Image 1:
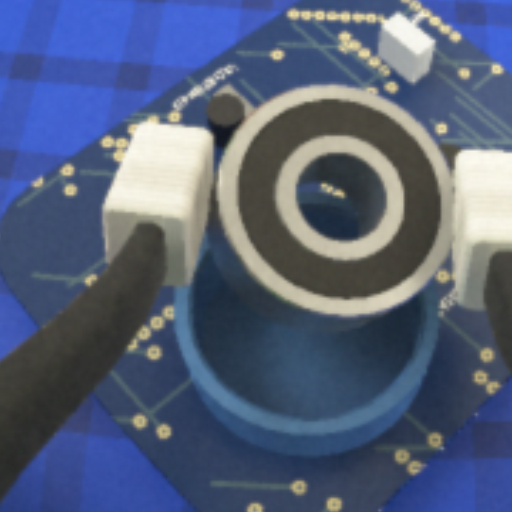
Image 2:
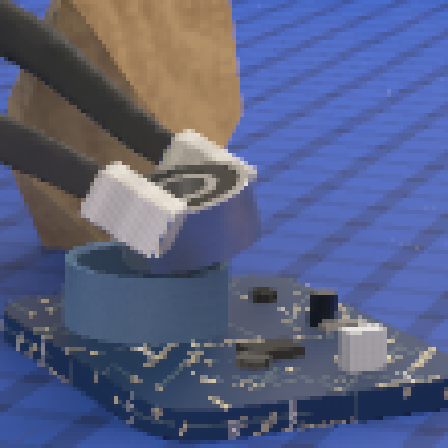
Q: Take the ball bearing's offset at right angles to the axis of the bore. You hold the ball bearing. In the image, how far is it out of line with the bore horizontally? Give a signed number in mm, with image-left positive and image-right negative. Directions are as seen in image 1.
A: -1 mm

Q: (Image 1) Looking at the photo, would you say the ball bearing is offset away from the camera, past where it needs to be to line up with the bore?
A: Yes

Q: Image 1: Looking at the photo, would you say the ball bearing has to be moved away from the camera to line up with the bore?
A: No

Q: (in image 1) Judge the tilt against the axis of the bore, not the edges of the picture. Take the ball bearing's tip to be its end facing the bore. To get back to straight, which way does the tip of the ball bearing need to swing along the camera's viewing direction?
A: Toward the camera

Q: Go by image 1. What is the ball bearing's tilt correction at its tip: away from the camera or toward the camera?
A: The tip needs 11° toward the camera.

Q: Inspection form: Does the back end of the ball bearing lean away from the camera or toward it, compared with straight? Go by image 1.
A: The back end leans 11° toward the camera.

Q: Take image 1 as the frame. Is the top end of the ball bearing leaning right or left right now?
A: Right

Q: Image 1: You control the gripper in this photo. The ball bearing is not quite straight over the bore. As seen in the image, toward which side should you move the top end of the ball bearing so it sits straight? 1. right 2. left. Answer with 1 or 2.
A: 2
